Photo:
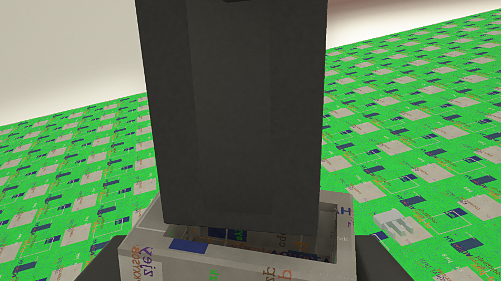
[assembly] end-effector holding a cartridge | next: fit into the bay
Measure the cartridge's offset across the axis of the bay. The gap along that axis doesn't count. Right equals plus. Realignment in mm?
2 mm
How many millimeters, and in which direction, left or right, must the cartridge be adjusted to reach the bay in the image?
2 mm, right
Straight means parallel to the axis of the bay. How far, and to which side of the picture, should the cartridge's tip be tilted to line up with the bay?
4° to the left
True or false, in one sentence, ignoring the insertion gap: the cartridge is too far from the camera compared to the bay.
True, it is too far from the camera.
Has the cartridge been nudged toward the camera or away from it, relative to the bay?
Away from it
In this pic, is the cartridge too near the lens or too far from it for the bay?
Too far
